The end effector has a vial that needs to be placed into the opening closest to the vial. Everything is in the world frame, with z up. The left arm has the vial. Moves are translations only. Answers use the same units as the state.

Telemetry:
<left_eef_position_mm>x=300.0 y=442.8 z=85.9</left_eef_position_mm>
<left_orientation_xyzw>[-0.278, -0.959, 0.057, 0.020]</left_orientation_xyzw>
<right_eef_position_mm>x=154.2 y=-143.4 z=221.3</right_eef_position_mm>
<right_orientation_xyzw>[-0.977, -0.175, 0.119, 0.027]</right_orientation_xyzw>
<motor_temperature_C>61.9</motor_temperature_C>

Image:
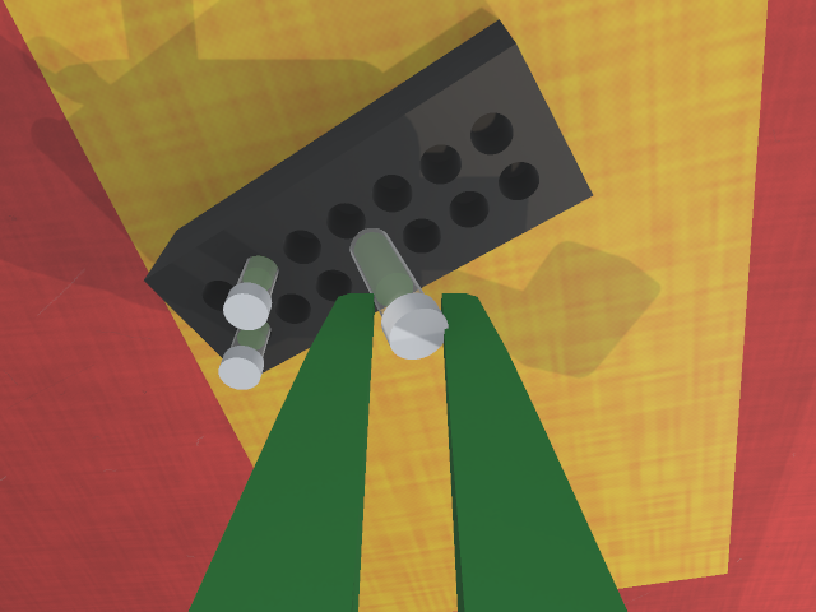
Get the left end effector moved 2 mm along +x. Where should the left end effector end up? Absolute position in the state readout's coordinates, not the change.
x=302.0 y=442.8 z=85.9
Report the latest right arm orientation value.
[-0.977, -0.175, 0.119, 0.027]
